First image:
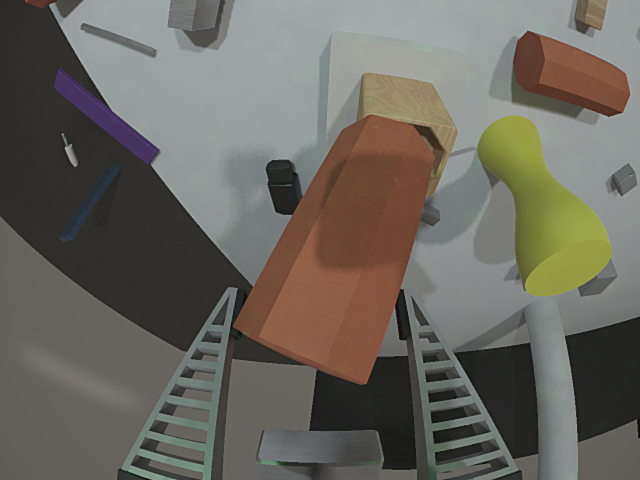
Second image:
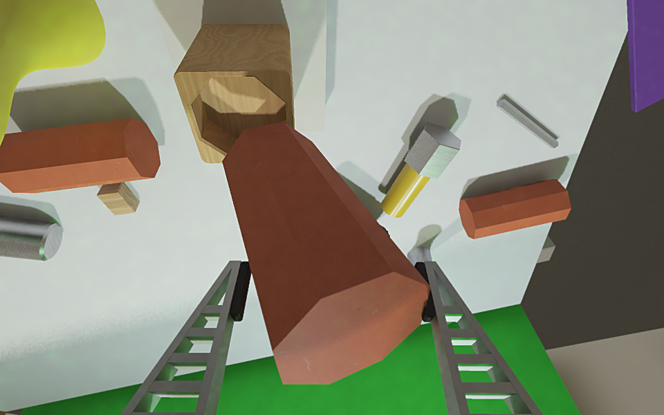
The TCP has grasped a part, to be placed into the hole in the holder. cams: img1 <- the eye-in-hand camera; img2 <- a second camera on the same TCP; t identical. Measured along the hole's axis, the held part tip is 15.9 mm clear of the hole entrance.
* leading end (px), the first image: [385, 156]
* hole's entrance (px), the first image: [403, 159]
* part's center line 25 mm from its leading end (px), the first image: [366, 203]
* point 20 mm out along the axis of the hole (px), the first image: [408, 188]
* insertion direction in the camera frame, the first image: [0.11, -0.79, 0.60]
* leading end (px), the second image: [271, 167]
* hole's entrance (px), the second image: [241, 122]
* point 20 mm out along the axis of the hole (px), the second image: [236, 151]
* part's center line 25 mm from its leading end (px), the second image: [289, 201]
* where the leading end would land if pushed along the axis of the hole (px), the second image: [273, 144]
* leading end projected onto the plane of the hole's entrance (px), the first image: [383, 134]
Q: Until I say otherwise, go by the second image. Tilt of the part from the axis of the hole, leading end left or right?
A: left
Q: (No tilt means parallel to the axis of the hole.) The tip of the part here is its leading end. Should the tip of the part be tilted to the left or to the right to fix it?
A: The tip should be tilted to the right.
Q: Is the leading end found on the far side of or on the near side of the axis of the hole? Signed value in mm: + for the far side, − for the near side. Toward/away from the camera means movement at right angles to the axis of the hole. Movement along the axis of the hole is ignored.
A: 8.6
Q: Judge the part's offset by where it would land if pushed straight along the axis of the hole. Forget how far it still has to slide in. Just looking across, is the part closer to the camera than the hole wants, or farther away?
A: farther away
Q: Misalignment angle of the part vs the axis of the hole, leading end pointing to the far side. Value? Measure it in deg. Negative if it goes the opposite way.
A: 13
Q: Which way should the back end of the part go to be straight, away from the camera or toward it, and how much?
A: Away from the camera, 13 degrees.
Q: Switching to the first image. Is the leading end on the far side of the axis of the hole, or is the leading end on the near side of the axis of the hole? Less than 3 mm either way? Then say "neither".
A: near side
